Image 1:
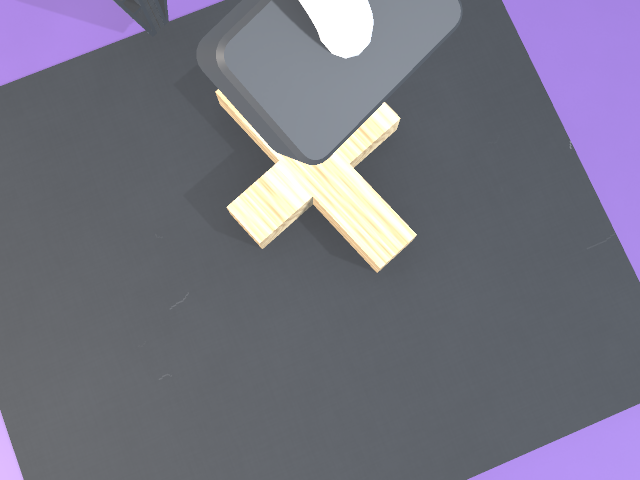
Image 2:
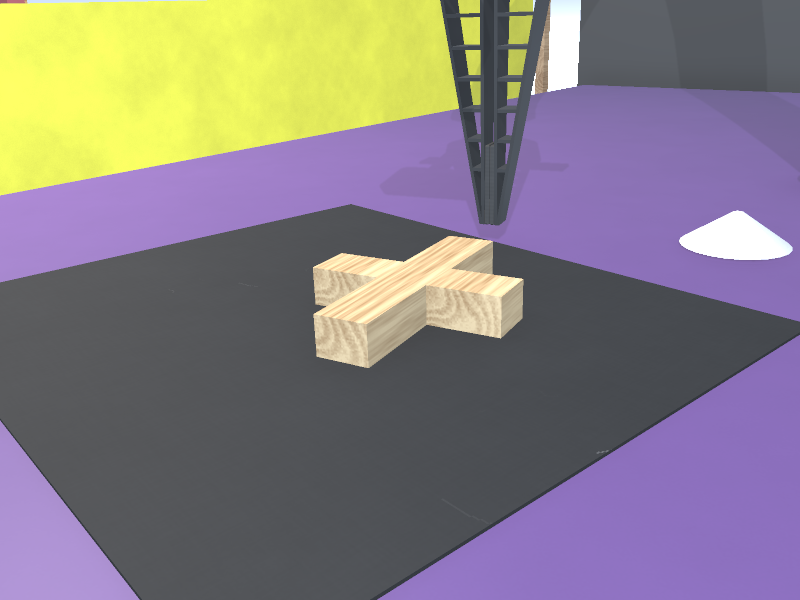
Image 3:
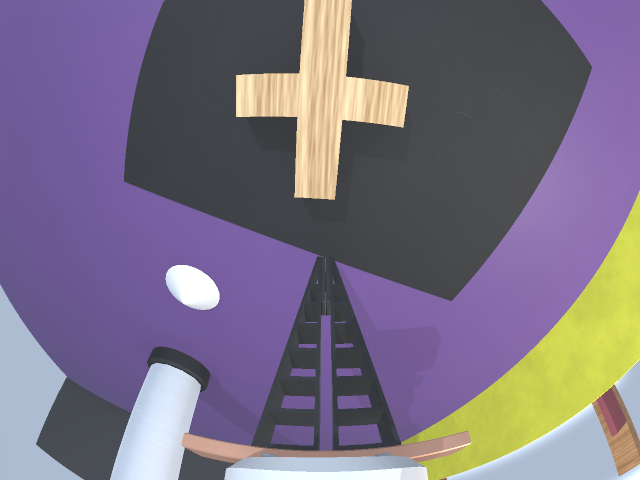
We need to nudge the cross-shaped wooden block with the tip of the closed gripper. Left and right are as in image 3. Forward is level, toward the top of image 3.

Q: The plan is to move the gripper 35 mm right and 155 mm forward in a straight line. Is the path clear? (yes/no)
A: no
